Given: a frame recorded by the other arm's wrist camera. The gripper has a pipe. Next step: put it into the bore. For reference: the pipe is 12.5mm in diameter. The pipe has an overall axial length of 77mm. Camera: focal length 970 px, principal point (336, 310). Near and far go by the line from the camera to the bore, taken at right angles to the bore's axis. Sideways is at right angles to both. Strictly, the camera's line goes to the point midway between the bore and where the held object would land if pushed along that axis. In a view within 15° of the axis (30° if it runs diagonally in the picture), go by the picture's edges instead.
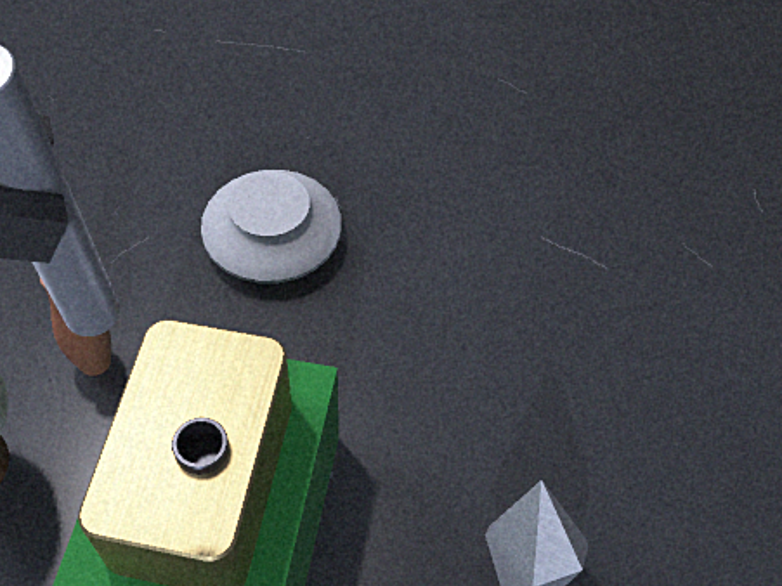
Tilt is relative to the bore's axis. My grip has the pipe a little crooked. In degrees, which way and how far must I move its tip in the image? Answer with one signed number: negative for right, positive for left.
2°
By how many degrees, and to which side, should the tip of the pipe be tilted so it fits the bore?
2° to the left
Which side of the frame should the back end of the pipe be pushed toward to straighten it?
Right
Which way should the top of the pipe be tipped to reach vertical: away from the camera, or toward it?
away
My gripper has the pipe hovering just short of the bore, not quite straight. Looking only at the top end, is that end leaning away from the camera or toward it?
Toward the camera.
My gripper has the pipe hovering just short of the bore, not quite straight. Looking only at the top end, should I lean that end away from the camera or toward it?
Away from the camera.
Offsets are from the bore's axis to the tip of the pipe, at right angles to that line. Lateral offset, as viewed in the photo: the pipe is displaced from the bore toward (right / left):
Left
